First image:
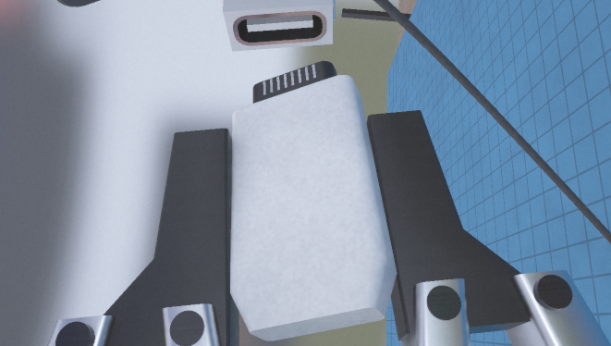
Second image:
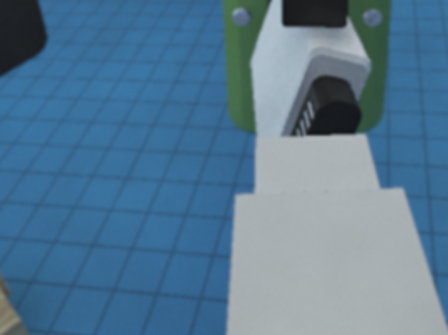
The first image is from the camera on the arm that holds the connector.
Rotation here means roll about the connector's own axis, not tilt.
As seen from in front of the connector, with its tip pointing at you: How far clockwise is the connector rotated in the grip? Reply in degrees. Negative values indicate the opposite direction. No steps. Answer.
18.8

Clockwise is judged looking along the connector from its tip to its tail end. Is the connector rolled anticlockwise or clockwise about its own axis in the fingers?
clockwise
